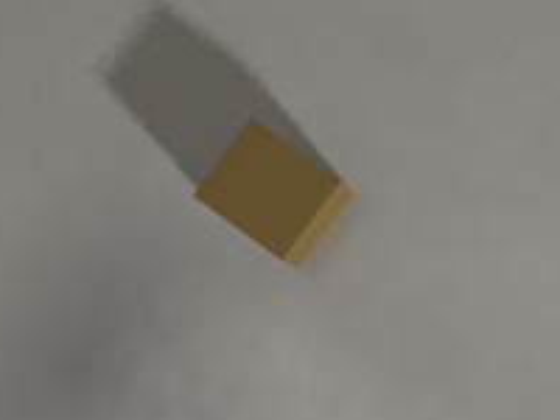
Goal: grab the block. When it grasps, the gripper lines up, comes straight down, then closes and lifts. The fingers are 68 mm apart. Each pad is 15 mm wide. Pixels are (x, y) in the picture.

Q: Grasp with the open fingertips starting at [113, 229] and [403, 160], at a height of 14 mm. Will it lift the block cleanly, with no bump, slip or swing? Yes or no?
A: Yes
